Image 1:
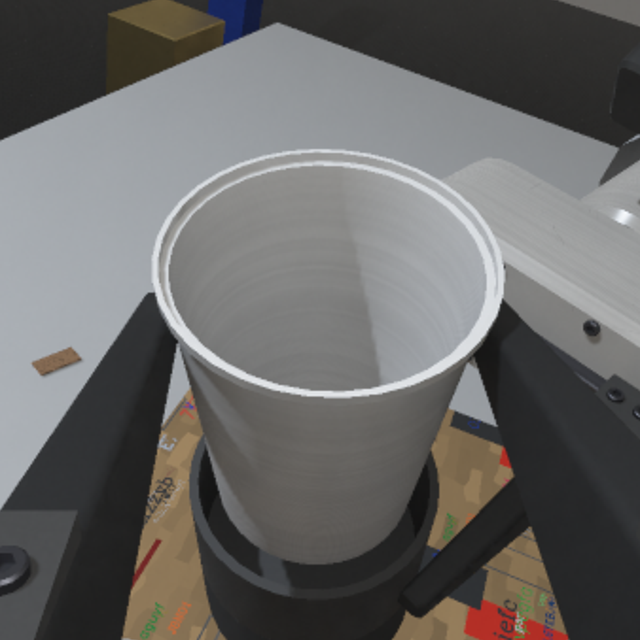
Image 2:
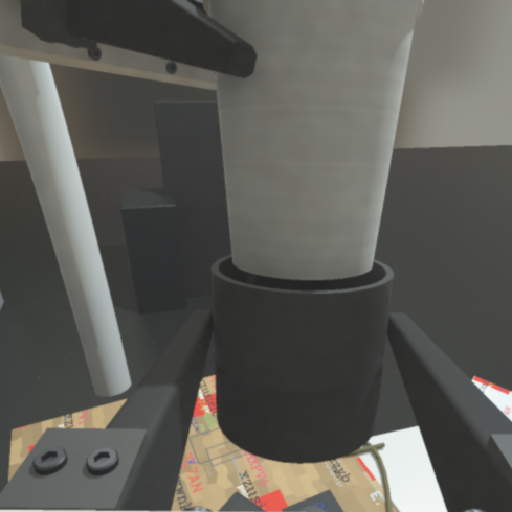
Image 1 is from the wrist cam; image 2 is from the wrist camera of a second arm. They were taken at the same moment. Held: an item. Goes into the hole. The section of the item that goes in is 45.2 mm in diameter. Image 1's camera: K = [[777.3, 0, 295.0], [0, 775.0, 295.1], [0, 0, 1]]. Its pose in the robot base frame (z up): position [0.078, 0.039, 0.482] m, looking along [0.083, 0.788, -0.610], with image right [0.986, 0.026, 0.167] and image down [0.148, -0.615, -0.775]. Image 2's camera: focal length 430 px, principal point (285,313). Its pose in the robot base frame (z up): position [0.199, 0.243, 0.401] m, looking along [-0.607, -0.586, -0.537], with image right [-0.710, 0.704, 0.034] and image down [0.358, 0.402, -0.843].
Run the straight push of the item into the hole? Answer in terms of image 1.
Yes. It's lined up and straight, so push it straight in.
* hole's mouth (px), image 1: (314,475)
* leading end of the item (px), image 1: (314,471)
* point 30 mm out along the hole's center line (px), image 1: (318,402)
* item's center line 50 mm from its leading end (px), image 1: (322,335)
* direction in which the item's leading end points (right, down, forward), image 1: [-0.01, 0.68, 0.73]
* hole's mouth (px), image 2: (302,266)
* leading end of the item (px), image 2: (302,261)
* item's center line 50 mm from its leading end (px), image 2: (308,91)
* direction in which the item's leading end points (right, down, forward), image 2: [-0.02, 0.94, 0.34]
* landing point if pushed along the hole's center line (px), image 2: (302,266)
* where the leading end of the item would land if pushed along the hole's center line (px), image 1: (314,475)

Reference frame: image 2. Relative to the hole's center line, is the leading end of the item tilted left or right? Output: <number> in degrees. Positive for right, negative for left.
0.0
